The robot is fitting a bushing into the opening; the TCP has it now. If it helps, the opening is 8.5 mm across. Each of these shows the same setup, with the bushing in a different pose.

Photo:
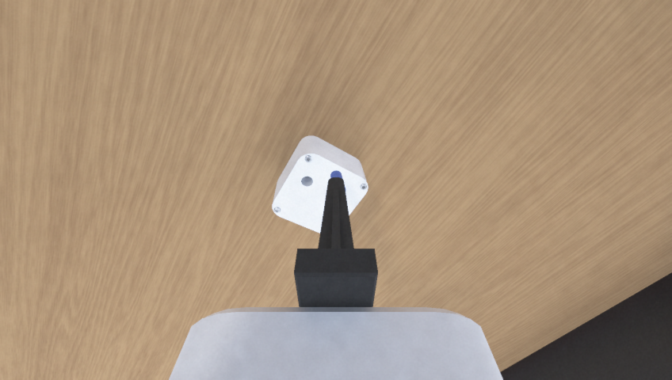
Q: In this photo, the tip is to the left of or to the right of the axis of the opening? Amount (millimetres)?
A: 20.0 mm right
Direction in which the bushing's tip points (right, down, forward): [-0.12, -0.53, 0.84]

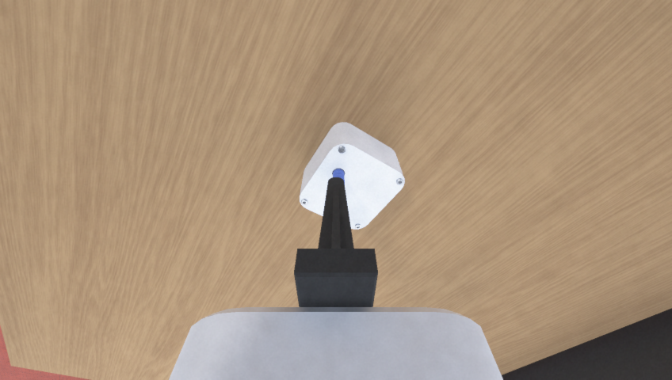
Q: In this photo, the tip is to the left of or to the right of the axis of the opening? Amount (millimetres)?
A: 0.0 mm
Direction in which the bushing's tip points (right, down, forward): [0.00, -0.60, 0.80]

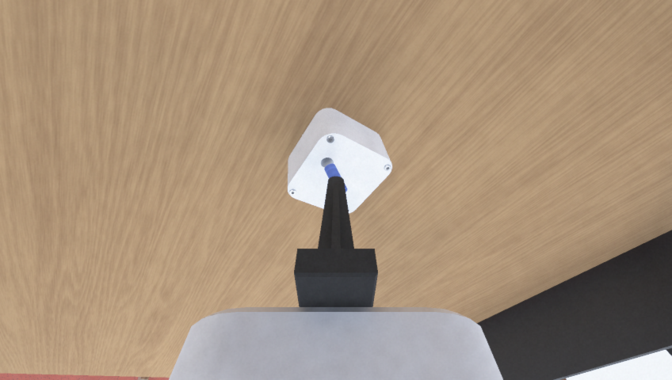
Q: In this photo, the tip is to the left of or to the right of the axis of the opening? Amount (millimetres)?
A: 1.2 mm right
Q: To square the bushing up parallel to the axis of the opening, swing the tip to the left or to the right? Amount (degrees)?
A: 16.0° right
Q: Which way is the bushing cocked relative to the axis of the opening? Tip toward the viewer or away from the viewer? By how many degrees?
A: 19.8° toward
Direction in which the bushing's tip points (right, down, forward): [-0.40, -0.81, 0.43]

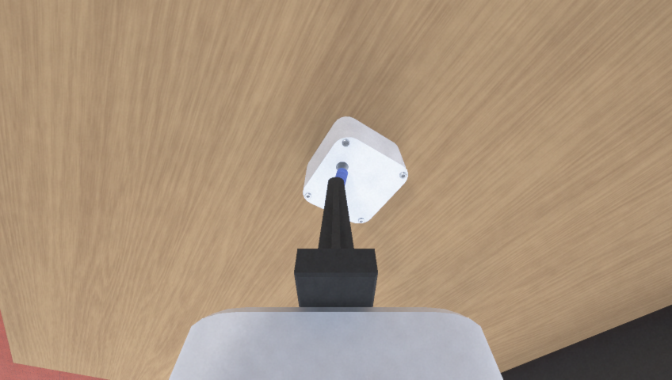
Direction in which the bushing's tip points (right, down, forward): [0.19, -0.66, 0.73]

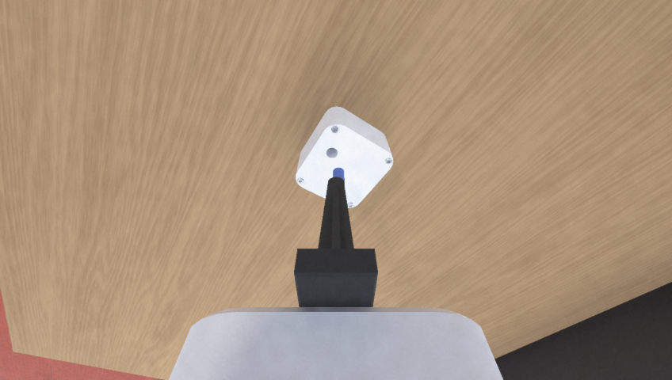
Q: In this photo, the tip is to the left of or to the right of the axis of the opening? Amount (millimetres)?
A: 4.4 mm right
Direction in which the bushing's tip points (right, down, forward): [0.00, -0.68, 0.74]

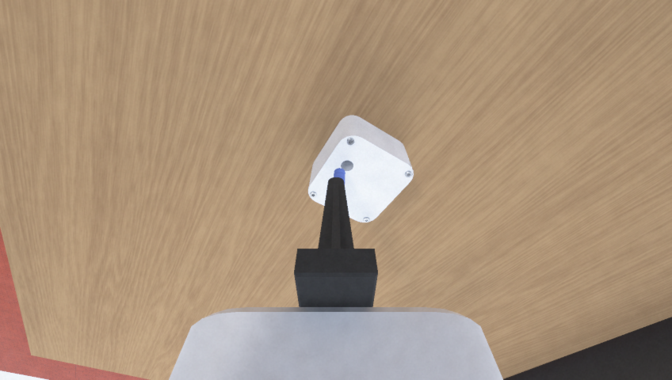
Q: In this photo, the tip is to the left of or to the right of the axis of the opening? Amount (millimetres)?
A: 5.0 mm left
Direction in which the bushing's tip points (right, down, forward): [0.05, -0.65, 0.76]

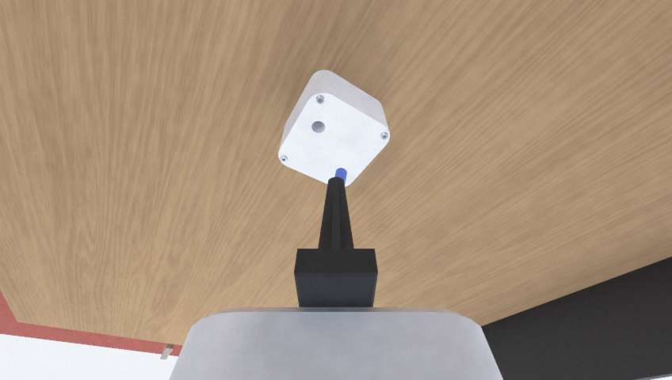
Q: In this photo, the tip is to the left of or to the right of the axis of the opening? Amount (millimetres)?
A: 14.7 mm right
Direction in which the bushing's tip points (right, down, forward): [0.13, -0.66, 0.73]

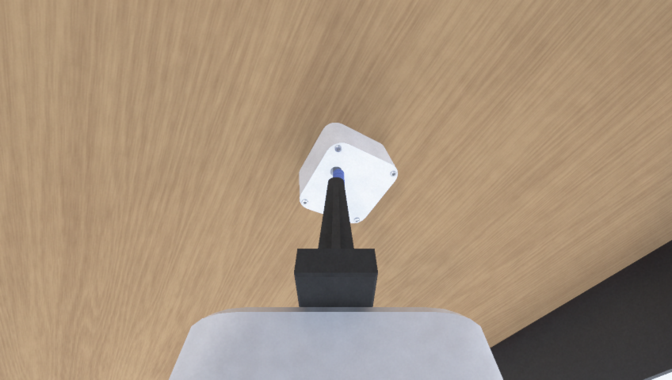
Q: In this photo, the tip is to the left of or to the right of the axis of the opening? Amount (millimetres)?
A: 1.3 mm right
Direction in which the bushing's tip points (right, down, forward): [0.00, -0.60, 0.80]
